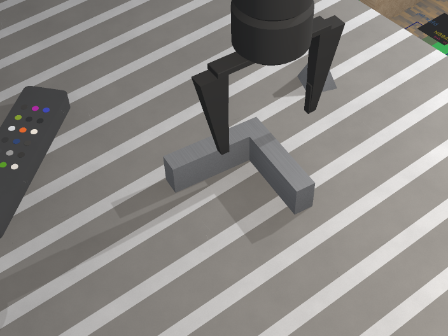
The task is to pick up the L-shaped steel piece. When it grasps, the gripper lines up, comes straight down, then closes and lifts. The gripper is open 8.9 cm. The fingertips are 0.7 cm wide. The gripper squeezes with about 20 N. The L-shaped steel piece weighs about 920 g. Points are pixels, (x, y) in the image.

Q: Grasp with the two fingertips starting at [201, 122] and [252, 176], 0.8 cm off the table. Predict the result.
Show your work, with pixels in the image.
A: Way in: clear.
The fingers overlap it by 2.4 cm from their tips.
Width at the pads: 1.9 cm
Once gripped, the pads press on it head-on.
Weight: about 920 g
Center of mass: [244, 161], 2.3 cm horizontally from the middle of where it's gripped
The pads can hold that.
Answer: It's held firmly, and lifts cleanly.
